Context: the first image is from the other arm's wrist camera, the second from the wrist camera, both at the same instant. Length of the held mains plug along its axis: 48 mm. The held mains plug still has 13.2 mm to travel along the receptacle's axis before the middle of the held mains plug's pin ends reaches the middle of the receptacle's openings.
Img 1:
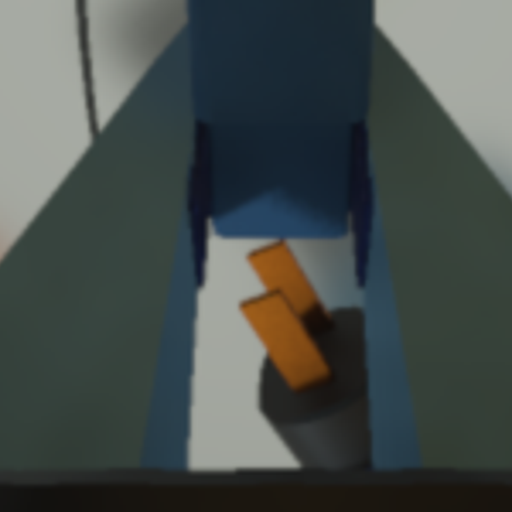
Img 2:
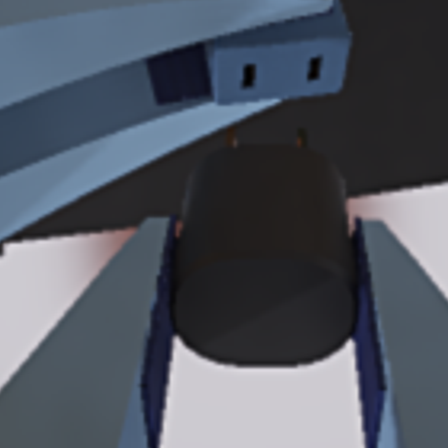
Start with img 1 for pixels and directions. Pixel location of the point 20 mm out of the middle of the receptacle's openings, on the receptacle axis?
[280, 276]

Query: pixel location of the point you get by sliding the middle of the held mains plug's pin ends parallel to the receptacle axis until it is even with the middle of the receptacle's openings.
[259, 203]

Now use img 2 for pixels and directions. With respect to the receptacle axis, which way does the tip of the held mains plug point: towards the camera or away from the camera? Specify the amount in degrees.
Away, 29°

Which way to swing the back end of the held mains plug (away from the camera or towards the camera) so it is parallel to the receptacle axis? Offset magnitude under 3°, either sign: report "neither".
Away

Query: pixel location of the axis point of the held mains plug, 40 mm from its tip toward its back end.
[264, 281]

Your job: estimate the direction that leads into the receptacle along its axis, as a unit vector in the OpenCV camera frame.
[-0.18, -0.81, 0.56]

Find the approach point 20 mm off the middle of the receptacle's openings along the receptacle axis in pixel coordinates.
[304, 161]

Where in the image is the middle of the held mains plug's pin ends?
[266, 141]

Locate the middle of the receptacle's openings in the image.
[282, 72]

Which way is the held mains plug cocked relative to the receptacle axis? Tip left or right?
Right

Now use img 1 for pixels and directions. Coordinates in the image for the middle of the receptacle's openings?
[280, 178]

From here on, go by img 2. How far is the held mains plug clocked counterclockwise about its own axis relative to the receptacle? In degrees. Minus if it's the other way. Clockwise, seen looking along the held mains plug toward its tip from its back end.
0

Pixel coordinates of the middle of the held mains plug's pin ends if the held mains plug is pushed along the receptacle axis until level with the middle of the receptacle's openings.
[253, 85]

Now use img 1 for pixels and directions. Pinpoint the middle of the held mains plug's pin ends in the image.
[261, 270]

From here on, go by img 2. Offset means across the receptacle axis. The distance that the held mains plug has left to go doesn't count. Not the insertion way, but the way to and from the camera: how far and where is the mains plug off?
1.7 mm too far from the camera

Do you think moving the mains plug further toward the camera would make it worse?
No

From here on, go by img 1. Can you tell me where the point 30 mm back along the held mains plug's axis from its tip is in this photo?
[348, 406]

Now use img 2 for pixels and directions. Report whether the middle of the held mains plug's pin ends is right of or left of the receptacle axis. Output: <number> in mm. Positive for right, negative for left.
-5.8
